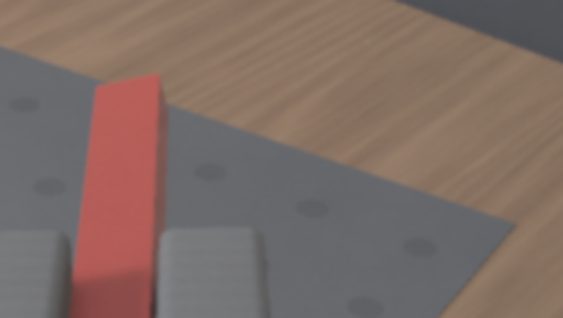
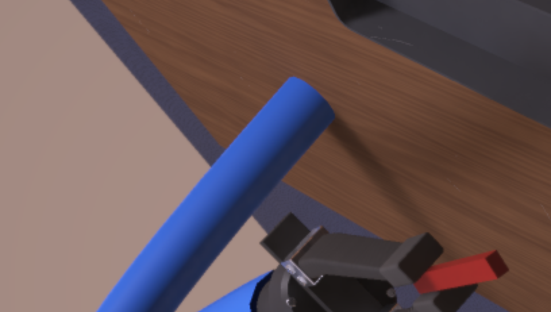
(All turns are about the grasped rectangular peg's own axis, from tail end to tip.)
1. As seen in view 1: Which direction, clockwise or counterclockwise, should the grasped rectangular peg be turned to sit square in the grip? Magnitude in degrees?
Clockwise, 12°

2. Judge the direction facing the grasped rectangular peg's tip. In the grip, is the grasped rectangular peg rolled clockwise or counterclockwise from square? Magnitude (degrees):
Clockwise, 12°

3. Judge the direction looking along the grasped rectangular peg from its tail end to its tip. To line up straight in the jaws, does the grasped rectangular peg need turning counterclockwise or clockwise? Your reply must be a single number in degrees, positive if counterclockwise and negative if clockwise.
-12

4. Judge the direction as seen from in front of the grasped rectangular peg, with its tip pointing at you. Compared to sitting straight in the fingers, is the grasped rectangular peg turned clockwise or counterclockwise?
Clockwise

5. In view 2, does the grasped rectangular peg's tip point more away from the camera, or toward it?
Toward

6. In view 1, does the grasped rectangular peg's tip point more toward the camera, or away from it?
Away
